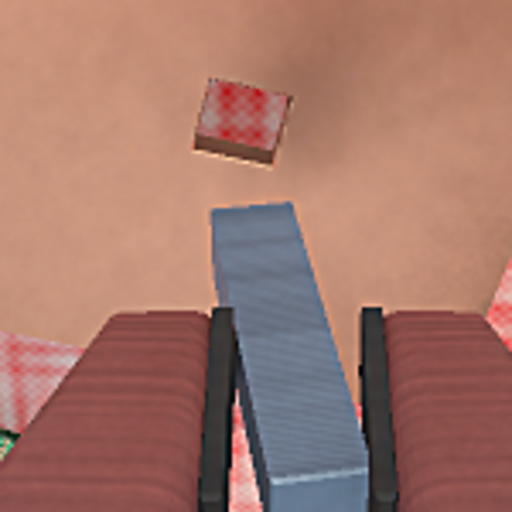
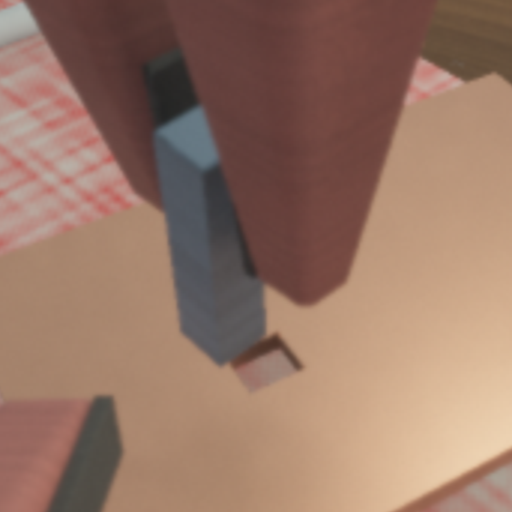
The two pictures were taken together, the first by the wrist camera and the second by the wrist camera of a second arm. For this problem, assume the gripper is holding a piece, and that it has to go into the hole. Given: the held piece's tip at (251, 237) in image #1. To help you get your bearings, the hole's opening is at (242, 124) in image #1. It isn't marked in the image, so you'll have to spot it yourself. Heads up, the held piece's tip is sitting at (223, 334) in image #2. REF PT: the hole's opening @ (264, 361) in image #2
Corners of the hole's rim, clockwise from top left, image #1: (211, 79), (292, 98), (272, 167), (193, 150)
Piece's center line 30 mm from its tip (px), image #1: (312, 476)
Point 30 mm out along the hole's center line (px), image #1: (228, 319)
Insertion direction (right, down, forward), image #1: [-0.03, -0.54, 0.84]
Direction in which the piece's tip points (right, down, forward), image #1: [-0.20, -0.56, 0.80]
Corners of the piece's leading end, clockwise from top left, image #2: (180, 333), (226, 301), (266, 336), (220, 369)
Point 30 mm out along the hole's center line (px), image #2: (233, 178)
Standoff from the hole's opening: 10.2 mm
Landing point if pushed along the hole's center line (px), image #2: (235, 390)
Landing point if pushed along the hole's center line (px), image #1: (254, 178)
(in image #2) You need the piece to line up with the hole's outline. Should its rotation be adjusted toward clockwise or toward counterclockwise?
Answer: It should be adjusted toward clockwise.
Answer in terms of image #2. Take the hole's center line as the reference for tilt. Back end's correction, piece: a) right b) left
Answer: b
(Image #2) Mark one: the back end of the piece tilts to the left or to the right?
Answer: right
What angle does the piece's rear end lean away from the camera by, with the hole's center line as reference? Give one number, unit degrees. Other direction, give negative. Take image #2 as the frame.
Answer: -9
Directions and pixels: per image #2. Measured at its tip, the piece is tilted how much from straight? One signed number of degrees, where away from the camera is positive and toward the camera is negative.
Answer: +9°
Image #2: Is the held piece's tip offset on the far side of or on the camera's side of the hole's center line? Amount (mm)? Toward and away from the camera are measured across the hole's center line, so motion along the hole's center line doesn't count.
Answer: Camera's side, 4.1 mm
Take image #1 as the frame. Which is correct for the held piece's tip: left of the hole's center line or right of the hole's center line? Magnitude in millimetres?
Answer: Right, 1.5 mm
